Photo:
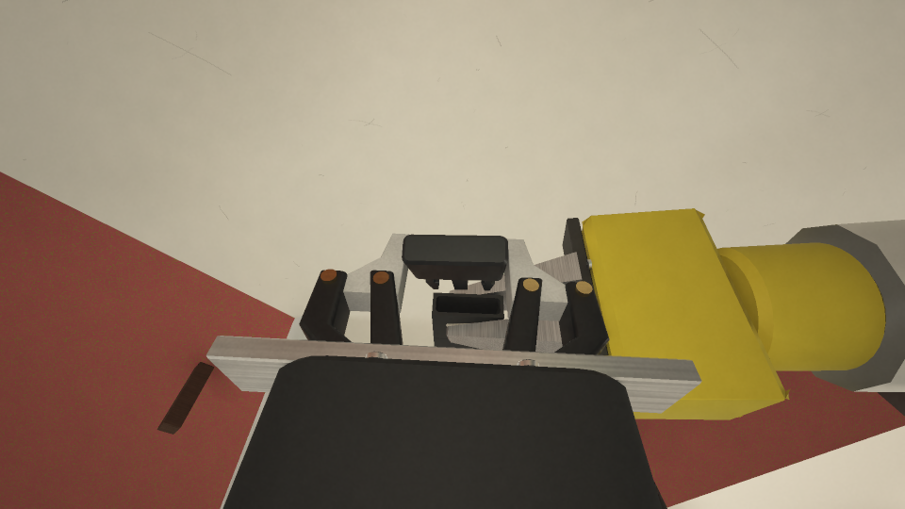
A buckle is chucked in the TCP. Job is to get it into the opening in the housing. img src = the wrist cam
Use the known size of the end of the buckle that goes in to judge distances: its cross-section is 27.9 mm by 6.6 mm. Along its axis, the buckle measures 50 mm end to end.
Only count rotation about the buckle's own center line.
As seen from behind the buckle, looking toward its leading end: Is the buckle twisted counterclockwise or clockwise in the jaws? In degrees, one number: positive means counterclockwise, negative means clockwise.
1
